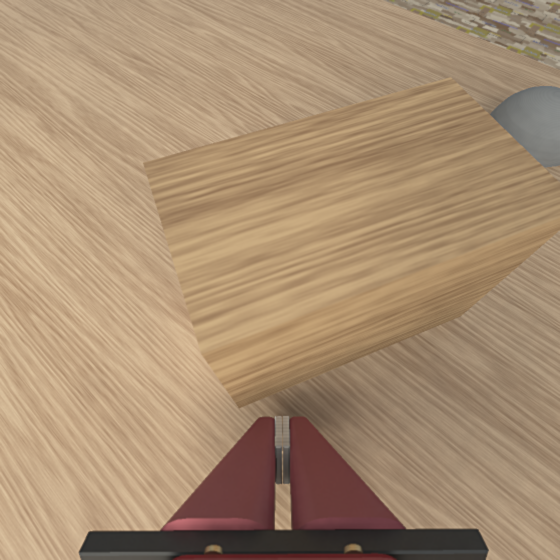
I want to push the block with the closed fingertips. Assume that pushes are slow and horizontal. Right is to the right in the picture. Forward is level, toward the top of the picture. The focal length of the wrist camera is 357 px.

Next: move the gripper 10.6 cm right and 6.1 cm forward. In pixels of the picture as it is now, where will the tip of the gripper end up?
(513, 289)

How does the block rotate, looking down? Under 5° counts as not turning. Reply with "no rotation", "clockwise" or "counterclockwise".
no rotation
